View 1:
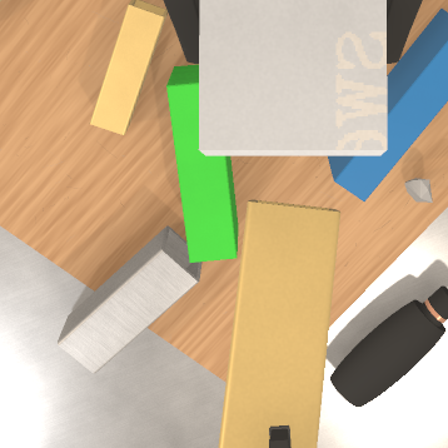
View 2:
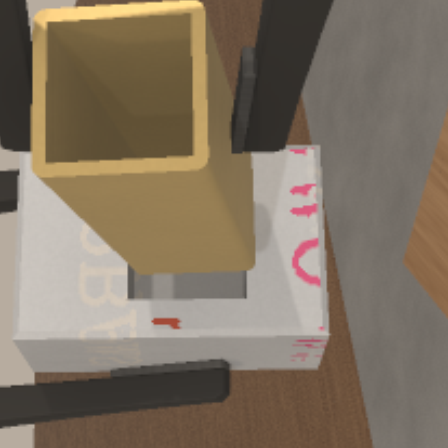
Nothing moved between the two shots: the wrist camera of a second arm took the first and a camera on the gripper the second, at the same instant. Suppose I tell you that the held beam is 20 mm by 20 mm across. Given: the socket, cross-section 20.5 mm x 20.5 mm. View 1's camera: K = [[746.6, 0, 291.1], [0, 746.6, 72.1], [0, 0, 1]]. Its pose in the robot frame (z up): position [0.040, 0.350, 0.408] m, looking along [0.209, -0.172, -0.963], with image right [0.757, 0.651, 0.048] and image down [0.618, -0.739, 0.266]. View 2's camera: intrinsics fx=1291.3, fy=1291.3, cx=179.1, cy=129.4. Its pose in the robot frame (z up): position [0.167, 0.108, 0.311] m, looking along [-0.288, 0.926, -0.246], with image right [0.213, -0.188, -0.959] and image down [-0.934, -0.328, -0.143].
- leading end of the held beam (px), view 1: (293, 205)
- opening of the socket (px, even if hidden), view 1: (289, 147)
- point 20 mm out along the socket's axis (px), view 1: (289, 237)
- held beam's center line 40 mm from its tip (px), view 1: (273, 391)
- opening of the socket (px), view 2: (186, 241)
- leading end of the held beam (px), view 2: (193, 212)
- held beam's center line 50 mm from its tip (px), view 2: (146, 133)
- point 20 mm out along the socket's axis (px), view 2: (183, 205)
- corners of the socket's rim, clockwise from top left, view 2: (127, 187), (243, 185), (246, 298), (127, 300)
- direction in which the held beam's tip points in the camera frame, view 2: [0.13, 0.26, 0.96]
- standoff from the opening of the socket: 13 mm
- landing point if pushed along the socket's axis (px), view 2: (194, 236)
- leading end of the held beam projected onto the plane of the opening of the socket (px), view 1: (293, 146)
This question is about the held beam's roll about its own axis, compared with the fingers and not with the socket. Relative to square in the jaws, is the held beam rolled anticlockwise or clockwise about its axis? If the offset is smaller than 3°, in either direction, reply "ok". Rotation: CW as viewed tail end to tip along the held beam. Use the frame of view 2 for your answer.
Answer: ok
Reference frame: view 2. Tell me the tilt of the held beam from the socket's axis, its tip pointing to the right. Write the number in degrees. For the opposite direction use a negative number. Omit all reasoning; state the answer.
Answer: 6.3
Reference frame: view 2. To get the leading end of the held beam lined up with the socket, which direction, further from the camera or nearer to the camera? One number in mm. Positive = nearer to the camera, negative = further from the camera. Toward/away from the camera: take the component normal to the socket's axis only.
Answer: 1
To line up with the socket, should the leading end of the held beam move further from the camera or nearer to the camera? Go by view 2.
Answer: nearer
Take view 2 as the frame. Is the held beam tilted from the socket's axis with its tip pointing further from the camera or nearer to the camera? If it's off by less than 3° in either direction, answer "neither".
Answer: further
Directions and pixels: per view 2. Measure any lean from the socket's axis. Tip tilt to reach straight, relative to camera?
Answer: 6.1° toward the camera.
